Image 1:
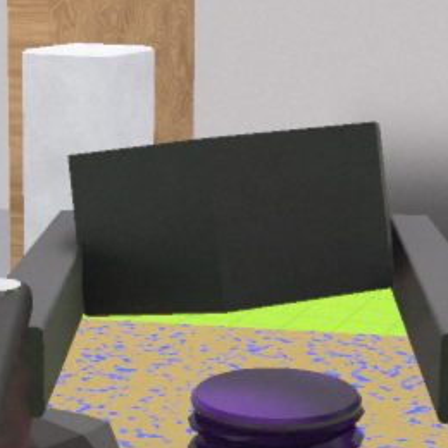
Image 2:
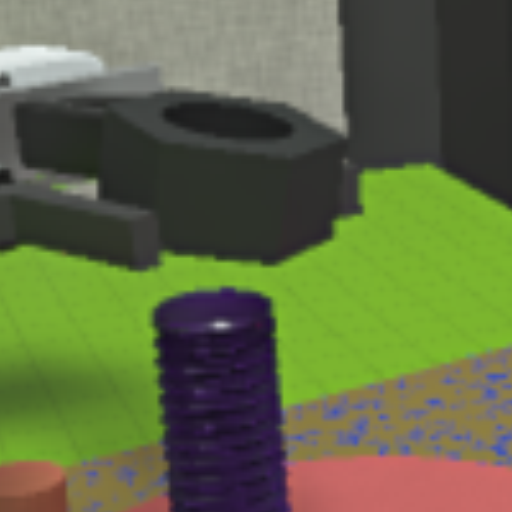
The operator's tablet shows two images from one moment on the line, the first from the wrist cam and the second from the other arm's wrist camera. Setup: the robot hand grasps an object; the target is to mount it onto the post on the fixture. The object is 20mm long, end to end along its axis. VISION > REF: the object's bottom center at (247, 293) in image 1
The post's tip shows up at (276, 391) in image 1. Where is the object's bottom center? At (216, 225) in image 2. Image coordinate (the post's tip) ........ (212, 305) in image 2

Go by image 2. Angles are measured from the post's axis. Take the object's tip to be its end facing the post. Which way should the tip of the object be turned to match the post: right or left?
Right
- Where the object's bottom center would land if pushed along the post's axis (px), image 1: (245, 397)
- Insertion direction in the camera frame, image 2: [0.02, 0.95, 0.32]
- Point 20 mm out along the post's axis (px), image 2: (203, 202)
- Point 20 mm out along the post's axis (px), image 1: (279, 246)
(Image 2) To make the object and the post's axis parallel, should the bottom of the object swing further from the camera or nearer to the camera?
Nearer
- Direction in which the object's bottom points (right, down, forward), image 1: [0.11, 0.99, 0.01]
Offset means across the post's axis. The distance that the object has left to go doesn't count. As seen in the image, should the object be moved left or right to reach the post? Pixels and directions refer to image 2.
Left
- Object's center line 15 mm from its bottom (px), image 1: (235, 180)
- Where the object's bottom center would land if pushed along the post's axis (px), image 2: (222, 297)
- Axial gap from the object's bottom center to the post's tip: 14.1 mm
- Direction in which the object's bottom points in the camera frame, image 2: [-0.17, 0.93, 0.34]
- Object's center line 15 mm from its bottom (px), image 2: (225, 149)
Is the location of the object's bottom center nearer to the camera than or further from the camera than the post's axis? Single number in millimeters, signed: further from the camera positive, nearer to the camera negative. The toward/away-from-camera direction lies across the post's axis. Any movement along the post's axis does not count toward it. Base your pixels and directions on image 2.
4.6
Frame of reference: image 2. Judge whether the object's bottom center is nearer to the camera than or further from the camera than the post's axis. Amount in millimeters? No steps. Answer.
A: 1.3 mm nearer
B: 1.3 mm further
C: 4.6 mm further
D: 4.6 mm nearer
C
